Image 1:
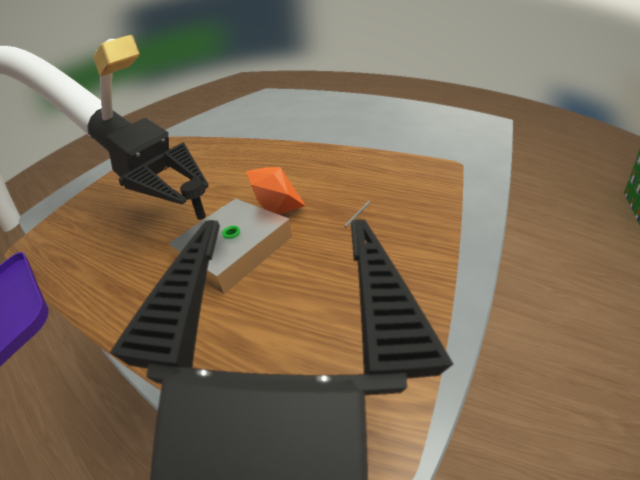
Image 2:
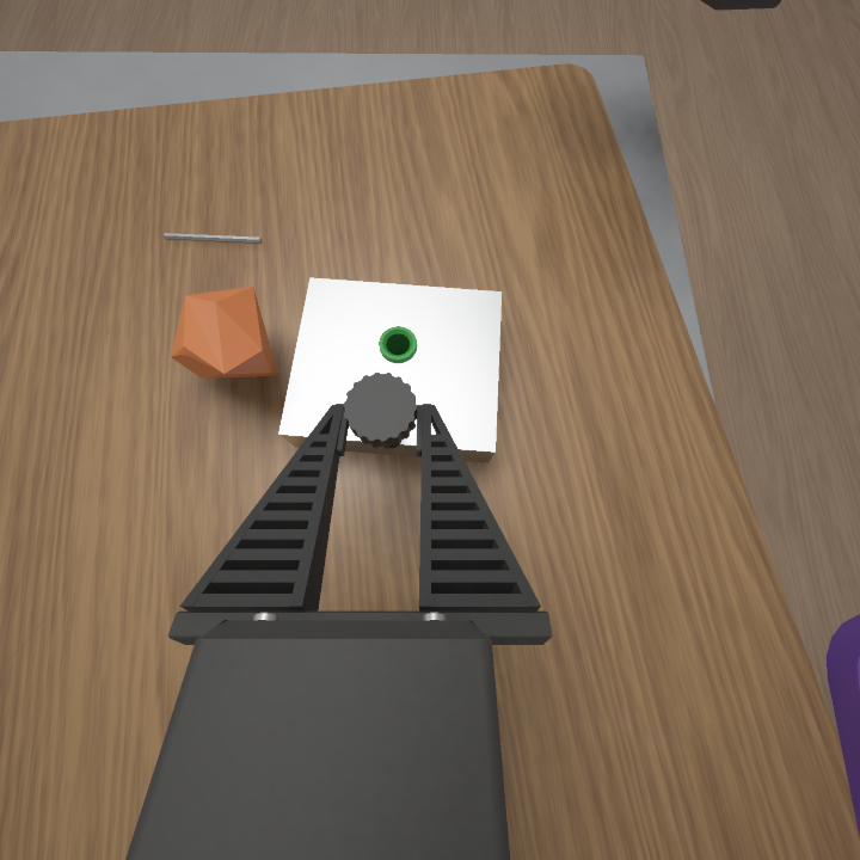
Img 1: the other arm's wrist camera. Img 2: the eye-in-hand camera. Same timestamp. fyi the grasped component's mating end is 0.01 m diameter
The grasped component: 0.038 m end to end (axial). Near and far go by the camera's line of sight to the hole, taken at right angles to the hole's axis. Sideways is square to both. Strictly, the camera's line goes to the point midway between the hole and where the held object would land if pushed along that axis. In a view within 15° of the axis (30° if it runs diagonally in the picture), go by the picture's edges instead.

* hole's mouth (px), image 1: x=230, y=230
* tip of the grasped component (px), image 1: x=201, y=217
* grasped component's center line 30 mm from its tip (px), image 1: x=193, y=192
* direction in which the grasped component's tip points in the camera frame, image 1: [0.06, 0.78, 0.62]
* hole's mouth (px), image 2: x=397, y=342
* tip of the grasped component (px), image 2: x=390, y=437
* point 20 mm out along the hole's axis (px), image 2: x=394, y=318
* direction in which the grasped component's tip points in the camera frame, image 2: [0.00, 0.29, 0.96]
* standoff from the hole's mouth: 1.2 mm
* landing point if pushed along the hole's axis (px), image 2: x=391, y=438
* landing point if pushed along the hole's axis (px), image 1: x=201, y=218

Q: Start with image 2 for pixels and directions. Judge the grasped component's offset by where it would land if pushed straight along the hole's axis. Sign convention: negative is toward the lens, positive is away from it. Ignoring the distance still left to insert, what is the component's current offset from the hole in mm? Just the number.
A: -43.1

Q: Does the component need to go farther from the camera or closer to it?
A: Farther from the camera, by 43.1 mm.

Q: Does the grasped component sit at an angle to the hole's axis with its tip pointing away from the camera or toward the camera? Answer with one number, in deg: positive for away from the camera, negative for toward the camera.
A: 0
